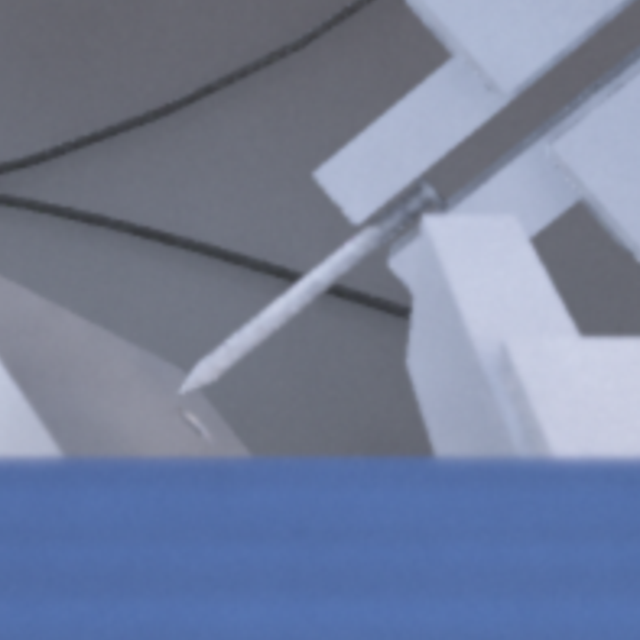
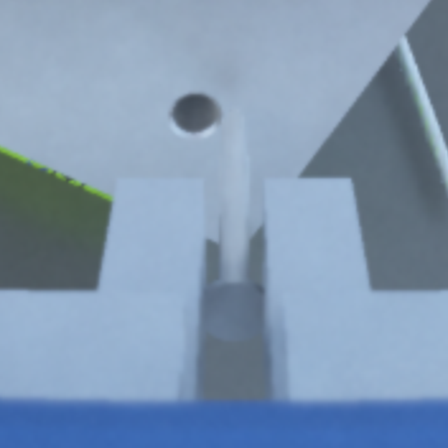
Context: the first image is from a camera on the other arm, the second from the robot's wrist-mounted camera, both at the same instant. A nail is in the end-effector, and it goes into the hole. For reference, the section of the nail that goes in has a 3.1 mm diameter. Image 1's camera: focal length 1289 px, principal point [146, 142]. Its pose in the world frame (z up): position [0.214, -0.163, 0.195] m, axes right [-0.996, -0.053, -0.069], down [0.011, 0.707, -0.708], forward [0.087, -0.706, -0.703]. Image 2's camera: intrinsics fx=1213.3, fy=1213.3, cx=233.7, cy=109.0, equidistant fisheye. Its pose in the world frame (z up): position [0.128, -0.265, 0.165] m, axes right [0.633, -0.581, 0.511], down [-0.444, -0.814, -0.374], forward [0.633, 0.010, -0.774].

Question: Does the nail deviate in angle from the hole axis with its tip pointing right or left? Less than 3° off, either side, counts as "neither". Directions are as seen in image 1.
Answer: Left
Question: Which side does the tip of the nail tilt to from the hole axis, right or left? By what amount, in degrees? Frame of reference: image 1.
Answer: 6.5° left
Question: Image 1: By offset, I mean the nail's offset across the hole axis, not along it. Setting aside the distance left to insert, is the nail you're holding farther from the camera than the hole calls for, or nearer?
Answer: Nearer
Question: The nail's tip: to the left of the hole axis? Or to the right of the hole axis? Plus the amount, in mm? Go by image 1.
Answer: 4.7 mm left
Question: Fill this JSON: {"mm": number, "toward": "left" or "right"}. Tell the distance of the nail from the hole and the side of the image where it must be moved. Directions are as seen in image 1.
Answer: {"mm": 4.7, "toward": "right"}
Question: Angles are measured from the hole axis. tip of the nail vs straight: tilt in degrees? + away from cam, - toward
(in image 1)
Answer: +5.0°
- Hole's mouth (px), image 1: [195, 425]
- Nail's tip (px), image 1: [178, 393]
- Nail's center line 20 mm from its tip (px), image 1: [290, 303]
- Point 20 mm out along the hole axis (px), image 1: [296, 323]
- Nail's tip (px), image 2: [234, 108]
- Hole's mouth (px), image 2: [195, 116]
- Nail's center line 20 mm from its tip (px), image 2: [234, 186]
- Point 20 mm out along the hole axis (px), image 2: [209, 206]
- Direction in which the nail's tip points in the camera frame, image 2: [0.00, -0.43, 0.90]
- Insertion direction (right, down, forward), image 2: [-0.11, -0.51, 0.85]
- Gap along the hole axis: 1.9 mm
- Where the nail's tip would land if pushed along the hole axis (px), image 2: [232, 101]
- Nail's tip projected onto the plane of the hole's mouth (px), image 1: [168, 403]
